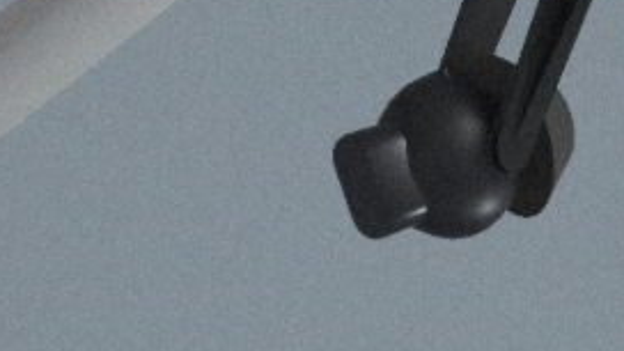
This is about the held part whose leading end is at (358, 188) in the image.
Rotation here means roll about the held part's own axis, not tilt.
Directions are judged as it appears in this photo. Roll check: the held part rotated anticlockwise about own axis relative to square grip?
Yes

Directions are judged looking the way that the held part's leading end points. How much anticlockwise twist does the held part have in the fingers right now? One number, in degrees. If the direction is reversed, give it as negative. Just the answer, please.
-14
